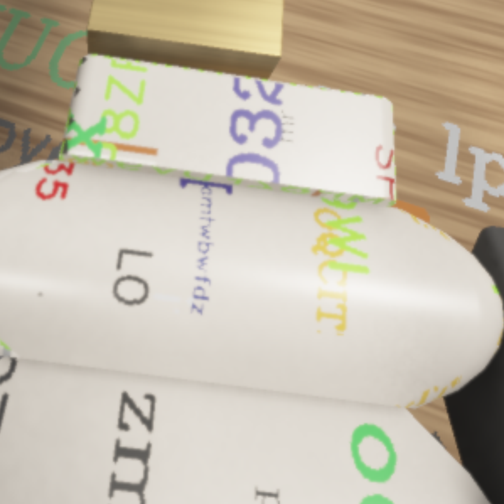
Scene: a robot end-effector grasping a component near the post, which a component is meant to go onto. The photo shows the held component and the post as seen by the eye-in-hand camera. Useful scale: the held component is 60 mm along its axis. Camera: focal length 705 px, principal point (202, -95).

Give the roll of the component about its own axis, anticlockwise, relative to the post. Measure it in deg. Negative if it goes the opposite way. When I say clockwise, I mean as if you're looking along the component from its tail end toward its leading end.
0.0

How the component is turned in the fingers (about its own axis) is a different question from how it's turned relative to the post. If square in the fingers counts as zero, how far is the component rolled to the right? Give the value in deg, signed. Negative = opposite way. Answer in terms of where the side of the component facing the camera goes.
0.0

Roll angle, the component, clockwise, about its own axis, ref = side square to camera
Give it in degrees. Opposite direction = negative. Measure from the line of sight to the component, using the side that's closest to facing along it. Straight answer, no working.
6.5

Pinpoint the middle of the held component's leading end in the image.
(222, 110)

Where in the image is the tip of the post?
(179, 64)

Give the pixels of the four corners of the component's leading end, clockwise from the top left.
(79, 51), (397, 97), (331, 156), (84, 120)

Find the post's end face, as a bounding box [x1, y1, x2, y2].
[86, 28, 282, 94]

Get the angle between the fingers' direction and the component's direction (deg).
33.4°

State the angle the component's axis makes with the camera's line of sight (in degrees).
72.6°

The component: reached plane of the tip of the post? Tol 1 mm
No

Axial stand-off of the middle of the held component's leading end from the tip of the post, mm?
4.9 mm

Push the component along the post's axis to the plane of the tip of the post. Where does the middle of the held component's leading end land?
(226, 68)
